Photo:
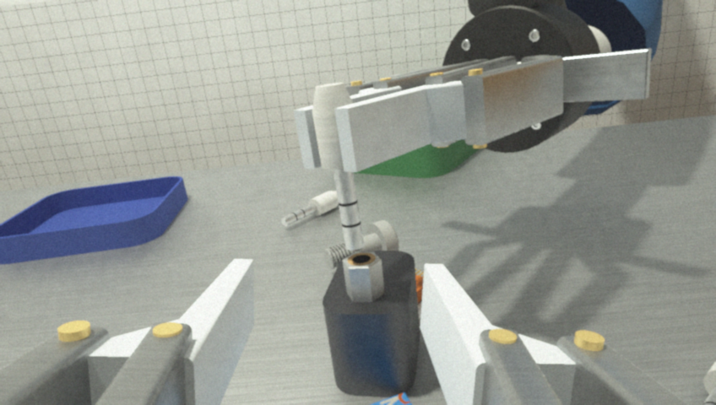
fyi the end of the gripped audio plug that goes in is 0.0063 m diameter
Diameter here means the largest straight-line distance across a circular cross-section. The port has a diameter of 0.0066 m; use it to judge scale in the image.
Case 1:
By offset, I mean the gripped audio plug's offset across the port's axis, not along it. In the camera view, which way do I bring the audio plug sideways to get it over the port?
To the right
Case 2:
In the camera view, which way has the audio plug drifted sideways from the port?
To the left
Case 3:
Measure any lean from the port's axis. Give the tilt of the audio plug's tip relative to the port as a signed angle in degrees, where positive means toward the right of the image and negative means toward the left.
+2°
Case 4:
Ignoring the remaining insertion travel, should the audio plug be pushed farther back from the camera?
Yes.
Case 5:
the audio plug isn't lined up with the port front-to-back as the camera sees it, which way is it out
forward, toward the camera
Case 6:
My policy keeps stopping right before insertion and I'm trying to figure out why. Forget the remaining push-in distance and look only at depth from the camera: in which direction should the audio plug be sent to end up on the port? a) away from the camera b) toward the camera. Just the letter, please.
a
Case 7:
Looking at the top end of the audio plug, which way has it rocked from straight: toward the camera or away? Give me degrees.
Away from the camera, 3°
